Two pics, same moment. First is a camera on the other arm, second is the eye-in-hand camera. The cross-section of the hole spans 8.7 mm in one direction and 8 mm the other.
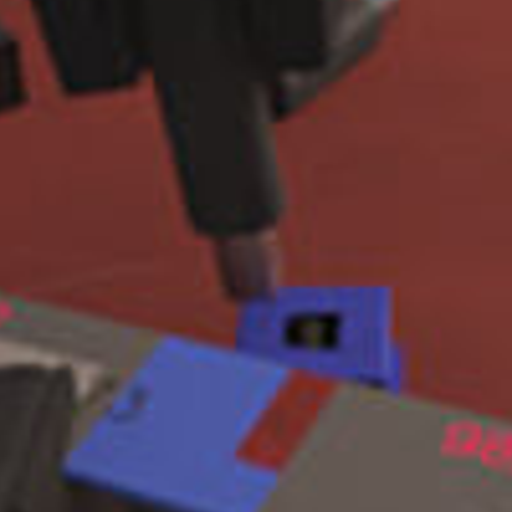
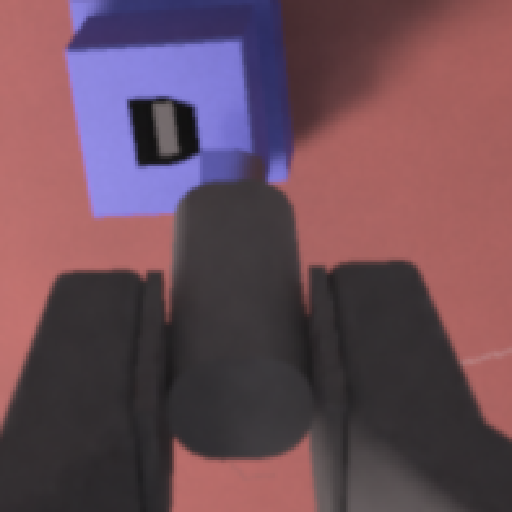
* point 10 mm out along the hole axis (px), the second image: [150, 165]
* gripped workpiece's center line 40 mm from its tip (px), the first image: [195, 28]
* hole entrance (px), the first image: [312, 330]
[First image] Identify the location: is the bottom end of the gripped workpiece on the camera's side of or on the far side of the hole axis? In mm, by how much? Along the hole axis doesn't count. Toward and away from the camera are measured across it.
far side, 6 mm
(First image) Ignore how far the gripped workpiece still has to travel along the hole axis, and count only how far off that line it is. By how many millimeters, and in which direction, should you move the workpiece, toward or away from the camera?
6 mm toward the camera
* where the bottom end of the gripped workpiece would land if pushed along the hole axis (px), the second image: [236, 167]
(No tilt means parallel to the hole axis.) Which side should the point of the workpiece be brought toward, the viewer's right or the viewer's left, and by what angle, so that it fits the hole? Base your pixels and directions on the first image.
The viewer's left, 7.3°
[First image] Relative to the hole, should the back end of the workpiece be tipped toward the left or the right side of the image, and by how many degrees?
Toward the right side, 7.3 degrees
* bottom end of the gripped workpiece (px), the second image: [233, 179]
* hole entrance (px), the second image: [164, 131]
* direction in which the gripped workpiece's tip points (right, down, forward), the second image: [-0.01, -0.49, 0.87]
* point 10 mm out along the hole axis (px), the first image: [309, 271]
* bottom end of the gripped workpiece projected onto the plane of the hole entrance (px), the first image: [256, 309]
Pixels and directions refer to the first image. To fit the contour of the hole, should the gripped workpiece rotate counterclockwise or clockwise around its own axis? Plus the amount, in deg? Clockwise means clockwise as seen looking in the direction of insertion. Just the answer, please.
counterclockwise, 4.3°
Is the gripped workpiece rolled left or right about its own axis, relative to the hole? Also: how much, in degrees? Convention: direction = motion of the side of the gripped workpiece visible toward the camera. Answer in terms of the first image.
left, 4.3°
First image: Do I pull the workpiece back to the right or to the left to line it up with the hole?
right
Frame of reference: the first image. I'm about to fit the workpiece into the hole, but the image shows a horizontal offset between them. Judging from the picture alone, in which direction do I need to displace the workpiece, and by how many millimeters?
Right, 8 mm.
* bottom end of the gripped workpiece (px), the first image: [254, 287]
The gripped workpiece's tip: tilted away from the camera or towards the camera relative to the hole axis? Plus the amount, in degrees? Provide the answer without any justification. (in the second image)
away, 2.6°
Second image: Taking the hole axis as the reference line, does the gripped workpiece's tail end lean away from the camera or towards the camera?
towards
